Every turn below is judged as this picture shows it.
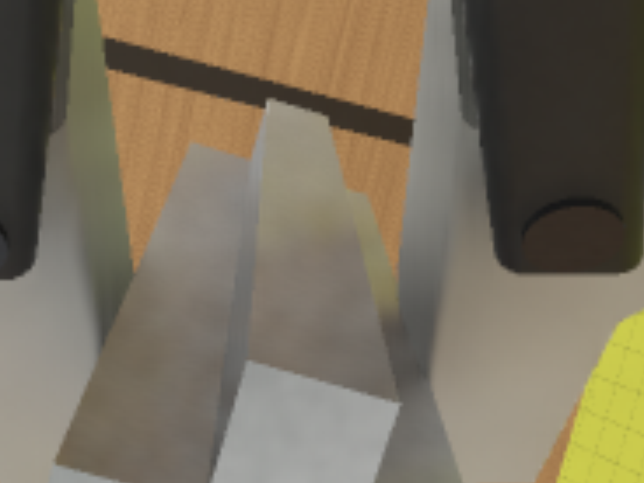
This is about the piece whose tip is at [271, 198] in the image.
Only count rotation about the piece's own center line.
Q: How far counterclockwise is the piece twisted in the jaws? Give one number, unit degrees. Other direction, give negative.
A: -17
